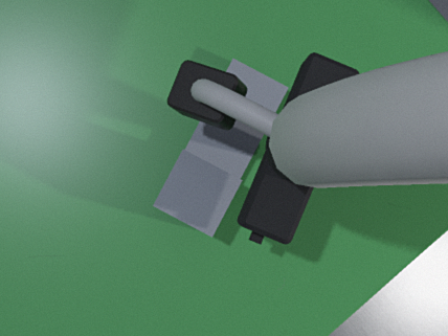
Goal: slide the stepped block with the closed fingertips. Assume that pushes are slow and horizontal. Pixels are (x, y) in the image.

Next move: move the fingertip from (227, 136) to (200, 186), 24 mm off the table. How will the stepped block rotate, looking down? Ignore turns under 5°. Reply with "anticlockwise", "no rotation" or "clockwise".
no rotation
